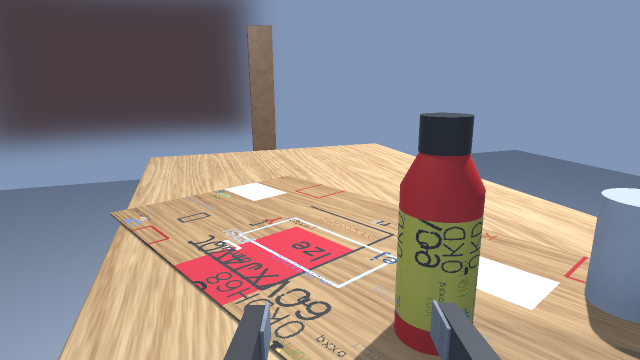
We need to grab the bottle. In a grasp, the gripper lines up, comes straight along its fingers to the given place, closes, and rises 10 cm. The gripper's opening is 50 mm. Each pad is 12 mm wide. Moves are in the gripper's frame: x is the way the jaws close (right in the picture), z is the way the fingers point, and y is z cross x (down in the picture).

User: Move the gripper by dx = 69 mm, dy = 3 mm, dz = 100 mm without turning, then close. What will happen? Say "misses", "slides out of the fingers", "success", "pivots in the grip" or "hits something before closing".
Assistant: hits something before closing

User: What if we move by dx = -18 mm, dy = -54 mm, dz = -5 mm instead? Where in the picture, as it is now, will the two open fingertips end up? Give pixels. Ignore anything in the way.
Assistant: (191, 153) and (380, 151)

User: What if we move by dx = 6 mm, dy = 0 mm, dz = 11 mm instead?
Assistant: (293, 300) and (440, 298)

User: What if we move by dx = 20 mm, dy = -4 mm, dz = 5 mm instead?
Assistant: (334, 296) and (489, 294)
